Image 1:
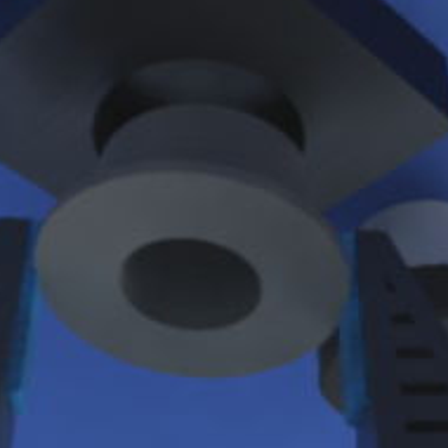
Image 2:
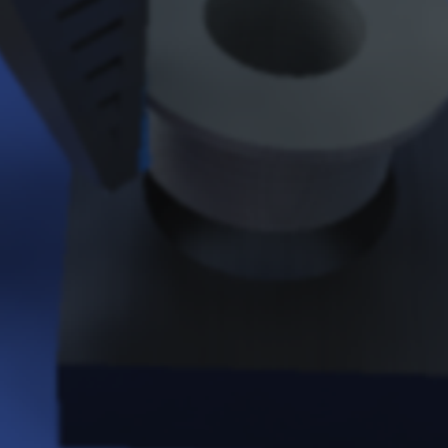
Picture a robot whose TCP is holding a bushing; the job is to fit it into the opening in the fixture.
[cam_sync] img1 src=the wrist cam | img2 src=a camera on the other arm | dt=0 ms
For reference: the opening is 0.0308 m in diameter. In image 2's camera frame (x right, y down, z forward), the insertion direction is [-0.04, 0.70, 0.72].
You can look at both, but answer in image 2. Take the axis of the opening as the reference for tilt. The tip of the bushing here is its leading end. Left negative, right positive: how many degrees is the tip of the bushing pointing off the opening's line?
-4°
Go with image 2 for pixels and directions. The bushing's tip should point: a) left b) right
b
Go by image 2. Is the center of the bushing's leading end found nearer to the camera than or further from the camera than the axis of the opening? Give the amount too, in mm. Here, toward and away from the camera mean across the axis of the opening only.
Nearer, 1 mm
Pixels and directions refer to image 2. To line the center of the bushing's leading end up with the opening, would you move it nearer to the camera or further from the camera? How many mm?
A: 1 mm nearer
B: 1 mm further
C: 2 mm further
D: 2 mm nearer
B
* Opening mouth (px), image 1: [198, 140]
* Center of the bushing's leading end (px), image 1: [204, 186]
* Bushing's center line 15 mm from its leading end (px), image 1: [192, 267]
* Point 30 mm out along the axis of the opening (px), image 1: [184, 310]
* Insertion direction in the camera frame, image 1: [0.06, -0.65, 0.76]
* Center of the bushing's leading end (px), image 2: [263, 138]
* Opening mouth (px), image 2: [270, 184]
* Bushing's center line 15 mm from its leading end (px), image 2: [281, 42]
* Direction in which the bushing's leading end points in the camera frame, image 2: [-0.12, 0.69, 0.72]
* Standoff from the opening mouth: 8 mm
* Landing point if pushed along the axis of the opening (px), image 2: [259, 188]
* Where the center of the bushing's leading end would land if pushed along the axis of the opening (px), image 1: [207, 142]
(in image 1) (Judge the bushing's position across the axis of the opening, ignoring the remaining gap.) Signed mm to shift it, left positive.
1 mm
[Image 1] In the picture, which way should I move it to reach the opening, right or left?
left
